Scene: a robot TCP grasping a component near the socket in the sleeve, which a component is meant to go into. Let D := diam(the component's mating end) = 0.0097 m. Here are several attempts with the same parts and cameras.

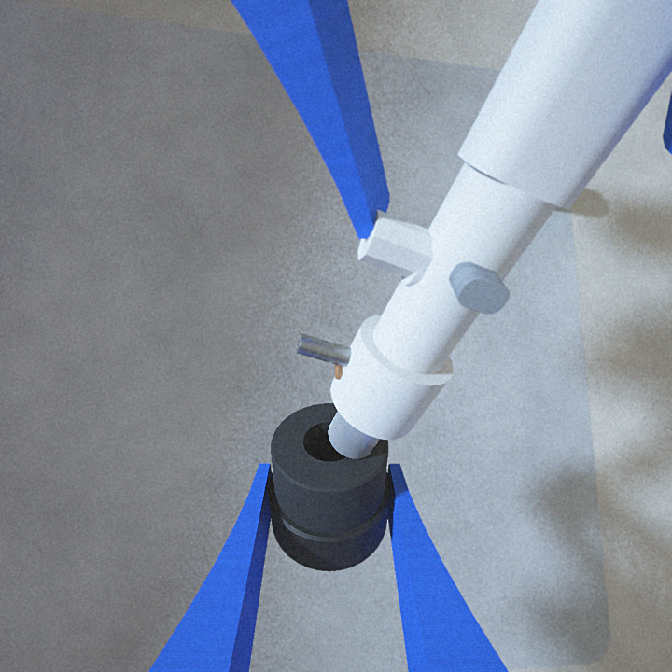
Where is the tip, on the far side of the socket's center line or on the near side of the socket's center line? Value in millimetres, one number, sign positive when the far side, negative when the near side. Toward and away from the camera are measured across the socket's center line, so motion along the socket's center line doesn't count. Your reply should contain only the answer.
-1
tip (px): [349, 438]
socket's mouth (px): [329, 440]

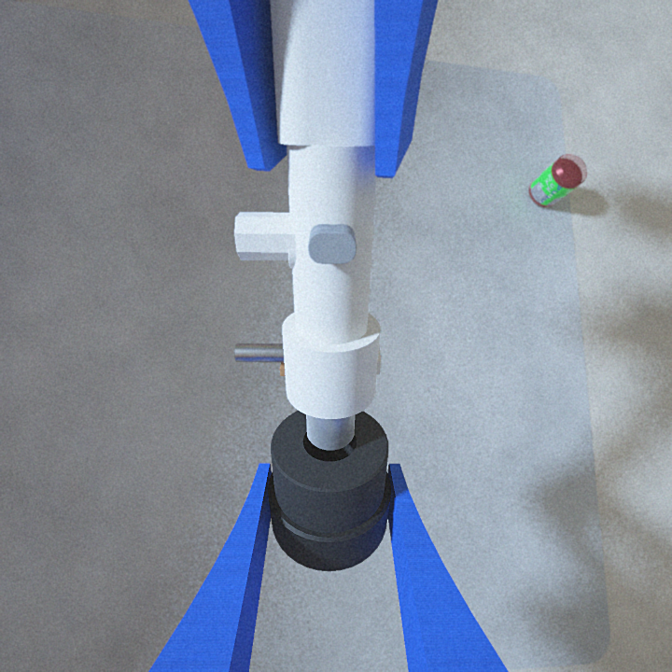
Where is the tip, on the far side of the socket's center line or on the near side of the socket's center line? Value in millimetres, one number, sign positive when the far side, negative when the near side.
0
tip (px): [330, 433]
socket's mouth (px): [329, 440]

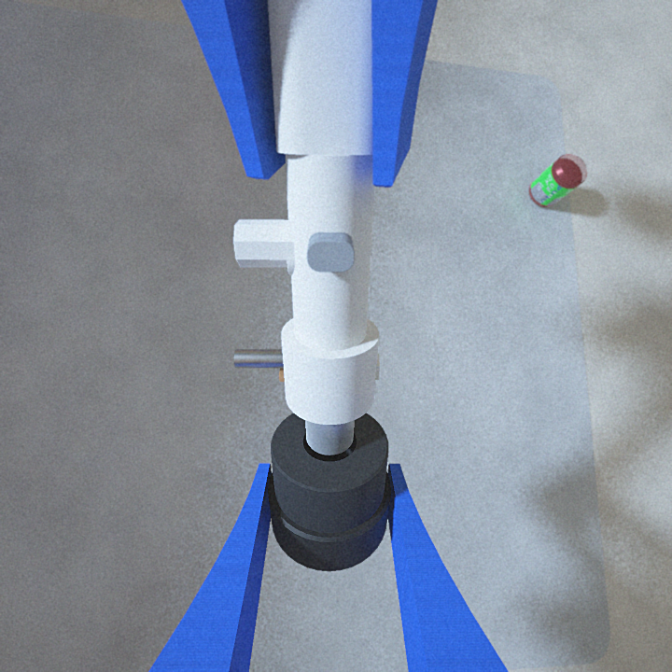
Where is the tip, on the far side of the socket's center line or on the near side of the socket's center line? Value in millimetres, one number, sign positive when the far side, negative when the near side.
0
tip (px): [329, 437]
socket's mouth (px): [329, 440]

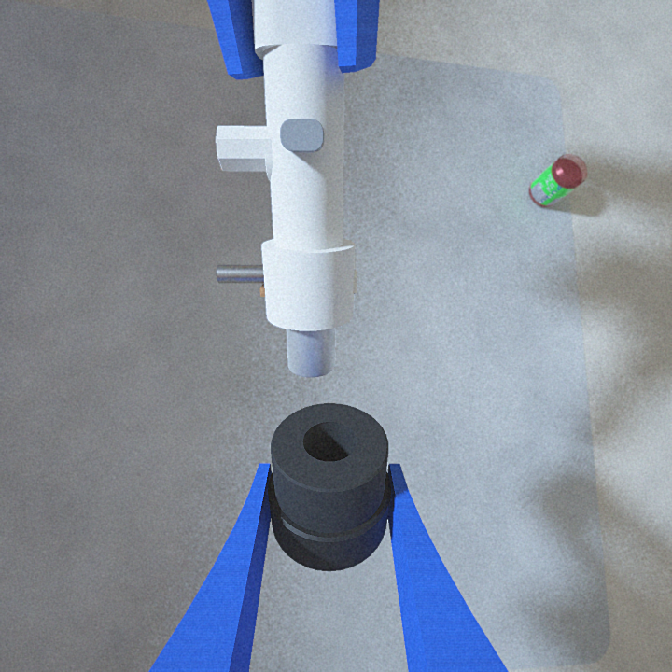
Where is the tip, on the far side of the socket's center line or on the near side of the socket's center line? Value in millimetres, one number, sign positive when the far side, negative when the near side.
+8
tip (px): [311, 366]
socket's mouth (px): [329, 440]

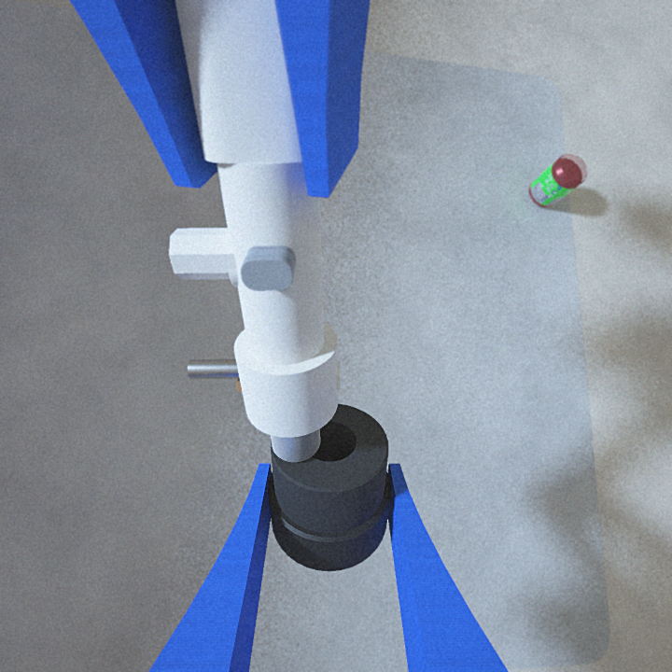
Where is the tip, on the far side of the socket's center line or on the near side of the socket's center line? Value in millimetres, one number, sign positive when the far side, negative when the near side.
-1
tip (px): [296, 443]
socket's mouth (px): [329, 440]

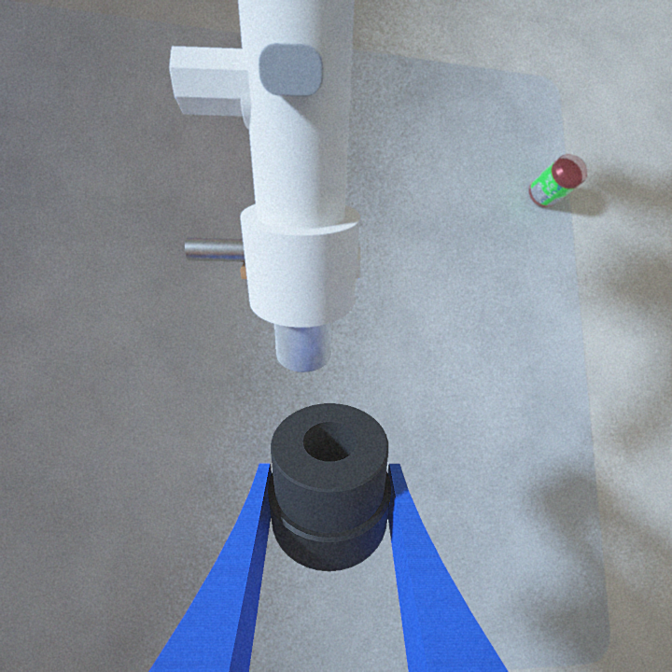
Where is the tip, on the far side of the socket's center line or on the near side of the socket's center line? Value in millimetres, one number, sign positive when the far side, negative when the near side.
0
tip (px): [304, 355]
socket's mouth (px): [329, 440]
